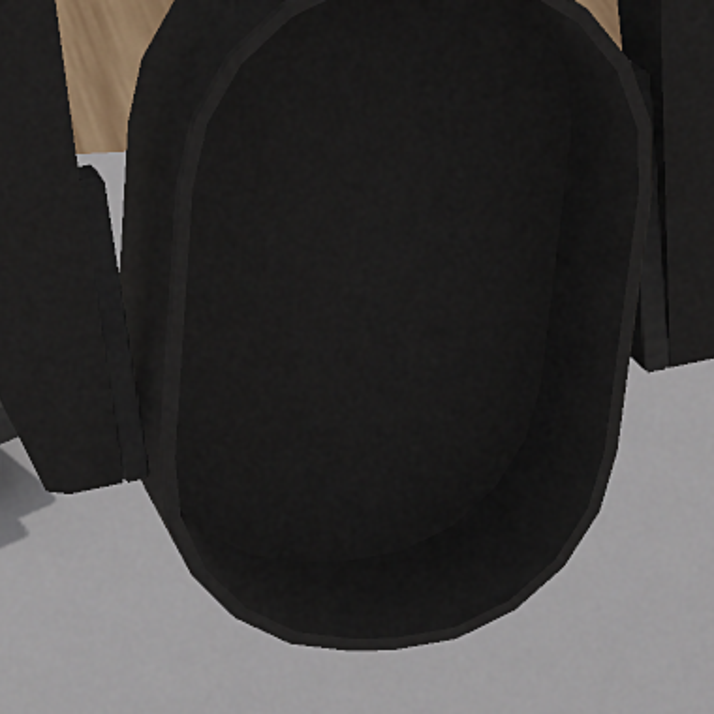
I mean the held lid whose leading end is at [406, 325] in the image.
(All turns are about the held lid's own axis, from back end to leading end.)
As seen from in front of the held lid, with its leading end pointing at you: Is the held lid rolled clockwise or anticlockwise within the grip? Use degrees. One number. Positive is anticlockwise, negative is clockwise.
-12
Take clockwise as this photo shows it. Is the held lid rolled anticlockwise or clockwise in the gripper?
Clockwise
